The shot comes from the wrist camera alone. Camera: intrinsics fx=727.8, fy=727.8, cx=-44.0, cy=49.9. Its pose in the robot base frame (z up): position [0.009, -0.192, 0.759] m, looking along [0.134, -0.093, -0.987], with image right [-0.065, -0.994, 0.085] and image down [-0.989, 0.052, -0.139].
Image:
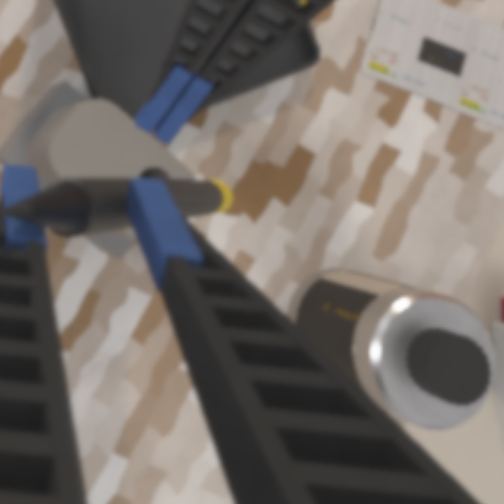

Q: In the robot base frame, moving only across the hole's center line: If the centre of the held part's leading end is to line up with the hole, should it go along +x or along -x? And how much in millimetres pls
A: +x, 0.5 mm

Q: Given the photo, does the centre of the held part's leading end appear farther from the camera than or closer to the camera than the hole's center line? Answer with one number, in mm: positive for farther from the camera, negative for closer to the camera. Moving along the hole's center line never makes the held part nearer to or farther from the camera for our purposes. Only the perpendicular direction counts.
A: -3.9

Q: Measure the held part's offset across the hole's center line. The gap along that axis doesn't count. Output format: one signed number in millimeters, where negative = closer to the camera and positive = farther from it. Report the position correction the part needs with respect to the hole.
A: 3.9

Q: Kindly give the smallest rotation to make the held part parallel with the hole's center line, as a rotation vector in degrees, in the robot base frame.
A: [36, -4, 0]

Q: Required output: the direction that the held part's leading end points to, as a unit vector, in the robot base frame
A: [-0.07, -0.58, -0.81]

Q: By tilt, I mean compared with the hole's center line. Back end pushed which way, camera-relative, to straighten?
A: Away from the camera.

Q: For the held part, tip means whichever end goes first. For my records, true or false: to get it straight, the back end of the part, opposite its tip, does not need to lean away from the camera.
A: False

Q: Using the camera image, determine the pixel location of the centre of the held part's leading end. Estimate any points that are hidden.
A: (215, 196)

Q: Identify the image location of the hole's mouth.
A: (154, 185)

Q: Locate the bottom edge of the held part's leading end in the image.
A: (214, 209)

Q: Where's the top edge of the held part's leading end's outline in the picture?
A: (216, 183)

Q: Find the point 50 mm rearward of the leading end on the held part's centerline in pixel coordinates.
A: (174, 199)

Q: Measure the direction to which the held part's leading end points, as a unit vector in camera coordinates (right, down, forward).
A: [0.51, 0.15, 0.84]

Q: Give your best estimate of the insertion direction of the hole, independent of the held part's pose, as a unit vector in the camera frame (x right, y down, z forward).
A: [-0.09, 0.14, 0.99]

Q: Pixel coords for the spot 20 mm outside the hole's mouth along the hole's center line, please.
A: (173, 187)

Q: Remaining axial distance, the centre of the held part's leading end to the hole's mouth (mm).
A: Can't tell exactly at this size: about 48 to 80 mm. A closer look would help.

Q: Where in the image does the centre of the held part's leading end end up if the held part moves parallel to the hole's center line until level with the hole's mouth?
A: (144, 186)

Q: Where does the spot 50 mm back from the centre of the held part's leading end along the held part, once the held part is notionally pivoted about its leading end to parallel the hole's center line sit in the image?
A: (304, 208)
